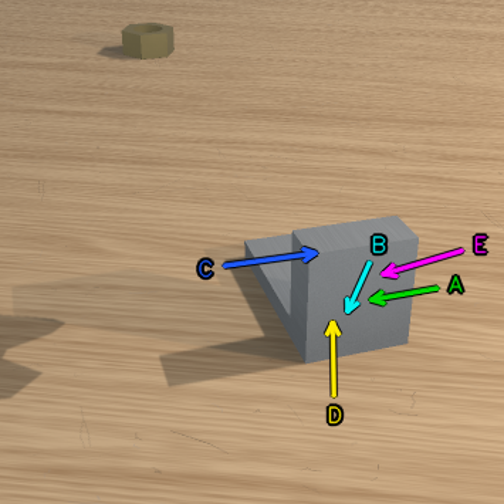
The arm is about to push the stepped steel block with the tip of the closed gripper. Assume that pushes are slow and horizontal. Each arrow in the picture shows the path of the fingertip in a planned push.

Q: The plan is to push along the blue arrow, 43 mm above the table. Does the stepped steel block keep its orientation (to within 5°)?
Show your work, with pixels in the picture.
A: The push goes from (225, 265) to (315, 253).
In the picture, it goes mostly right.
The center of mass is at (334, 283). Projected to the push's height, it's at (338, 227).
The push's line passes below the center of mass.
Pushing right, below the center of mass, turns it counterclockwise.
Answer: No
